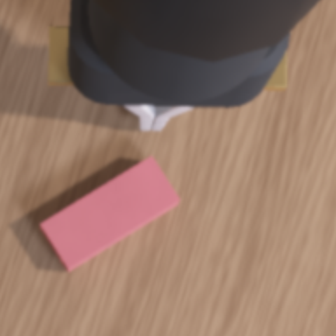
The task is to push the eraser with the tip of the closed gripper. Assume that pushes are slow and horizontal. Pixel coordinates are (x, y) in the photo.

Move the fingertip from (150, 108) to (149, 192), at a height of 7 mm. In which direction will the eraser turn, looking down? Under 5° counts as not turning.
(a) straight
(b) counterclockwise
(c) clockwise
c
